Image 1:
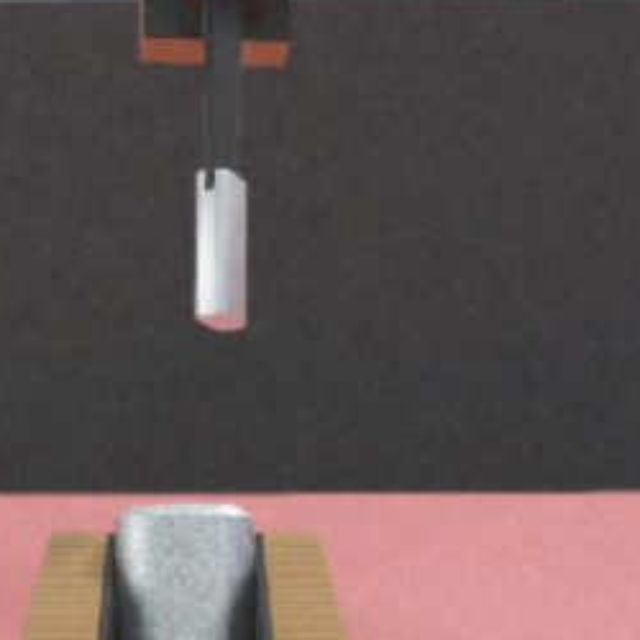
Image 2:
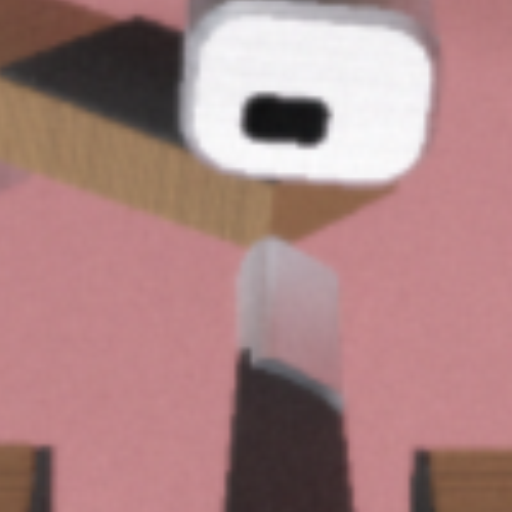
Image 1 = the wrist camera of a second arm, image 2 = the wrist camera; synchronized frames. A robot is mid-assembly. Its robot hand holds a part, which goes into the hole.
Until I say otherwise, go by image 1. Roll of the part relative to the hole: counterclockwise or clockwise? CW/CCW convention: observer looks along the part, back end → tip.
Clockwise
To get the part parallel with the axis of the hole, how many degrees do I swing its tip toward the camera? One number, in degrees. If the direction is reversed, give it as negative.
0
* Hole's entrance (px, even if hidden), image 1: (201, 513)
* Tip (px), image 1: (221, 322)
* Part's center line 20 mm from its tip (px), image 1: (221, 184)
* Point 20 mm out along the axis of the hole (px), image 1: (201, 365)
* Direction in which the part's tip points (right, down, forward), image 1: [-0.01, 0.97, -0.25]
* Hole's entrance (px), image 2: (285, 120)
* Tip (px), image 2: (289, 274)
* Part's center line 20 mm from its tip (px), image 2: (290, 394)
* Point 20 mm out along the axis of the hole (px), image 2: (288, 213)
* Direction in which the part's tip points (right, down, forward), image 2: [0.00, -0.42, 0.91]
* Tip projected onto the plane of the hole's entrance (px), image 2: (285, 147)
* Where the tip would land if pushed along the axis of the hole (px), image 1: (222, 513)
